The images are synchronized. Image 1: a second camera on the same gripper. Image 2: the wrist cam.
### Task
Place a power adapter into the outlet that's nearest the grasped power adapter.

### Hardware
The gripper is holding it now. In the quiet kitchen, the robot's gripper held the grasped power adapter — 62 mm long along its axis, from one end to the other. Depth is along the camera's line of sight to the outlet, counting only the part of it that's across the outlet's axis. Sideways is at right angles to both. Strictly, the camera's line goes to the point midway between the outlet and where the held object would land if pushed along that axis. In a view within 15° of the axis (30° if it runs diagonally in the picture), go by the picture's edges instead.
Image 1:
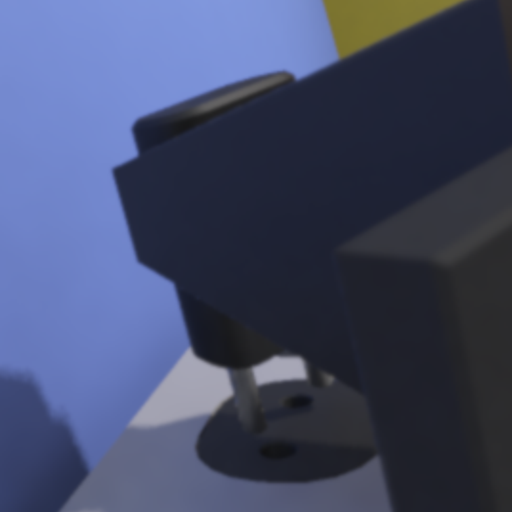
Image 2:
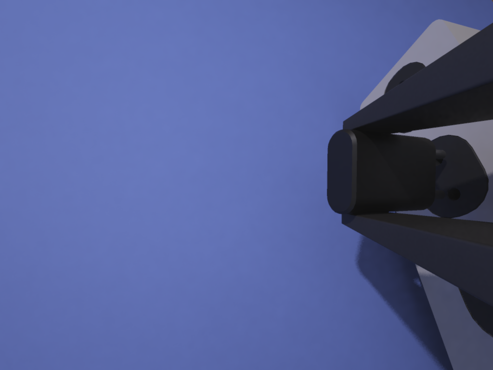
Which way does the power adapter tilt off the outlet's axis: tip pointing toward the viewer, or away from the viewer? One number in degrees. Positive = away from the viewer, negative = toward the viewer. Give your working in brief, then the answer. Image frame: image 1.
If it were straight, the power adapter would be seen about 64° from end-on
It's seen about 57° from end-on
Its rear end leans 64 - 57 = 7° toward the viewer, so its tip points away from the viewer
Final answer: 7

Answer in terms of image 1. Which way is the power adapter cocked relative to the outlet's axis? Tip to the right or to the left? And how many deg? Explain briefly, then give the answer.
Tip at (288, 405)
50 mm back along its center line: (227, 159)
If it were straight, that would be at (207, 160)
The difference has a component of 18.0 px to the right
At about 5.85 px/mm, that's 18.0 / 5.85 = 3.1 mm
Its rear end leans asin(3.1 / 50) = 4° that way, so its tip points to the left
Final answer: 4° left

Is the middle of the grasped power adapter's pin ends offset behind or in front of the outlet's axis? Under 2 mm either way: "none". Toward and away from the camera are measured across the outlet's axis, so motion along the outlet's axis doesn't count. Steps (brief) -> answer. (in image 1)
Image 1: tip at (288, 405), outlet at (287, 423)
Image 2: tip at (441, 174), outlet at (444, 176)
Let g be the gap along the axis, d the offset away from image 1's camera, and s the offset to the right in image 1
s ≈ 1.2 mm
In image 1 it looks 3.1 mm out along the axis: 0.89 g + 0.45 d = 3.1
In image 2 it looks -0.6 mm across the axis (down is positive): -0.63 d - 0.78 s = -0.6
Solving: g = 3.8 mm, d = -0.5 mm
Final answer: none

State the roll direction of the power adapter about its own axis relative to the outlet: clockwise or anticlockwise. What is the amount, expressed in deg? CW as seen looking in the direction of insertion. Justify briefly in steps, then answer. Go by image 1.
Across its tip, its midline runs from (279, 401) to (298, 409)
Matched to the outlet, that would run from (276, 404) to (301, 406)
So it's rolled about 28° clockwise
Final answer: 28° clockwise

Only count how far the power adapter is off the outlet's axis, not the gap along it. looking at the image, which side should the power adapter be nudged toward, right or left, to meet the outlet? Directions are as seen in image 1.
left

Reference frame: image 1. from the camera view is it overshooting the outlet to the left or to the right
to the right
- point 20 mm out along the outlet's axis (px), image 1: (255, 326)
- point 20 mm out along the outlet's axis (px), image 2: (411, 173)
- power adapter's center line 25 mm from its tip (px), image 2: (405, 173)
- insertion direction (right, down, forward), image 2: [0.96, 0.05, 0.26]
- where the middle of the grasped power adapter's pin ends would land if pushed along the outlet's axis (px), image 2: (447, 175)
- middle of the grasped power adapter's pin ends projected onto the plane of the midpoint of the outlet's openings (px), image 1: (294, 423)
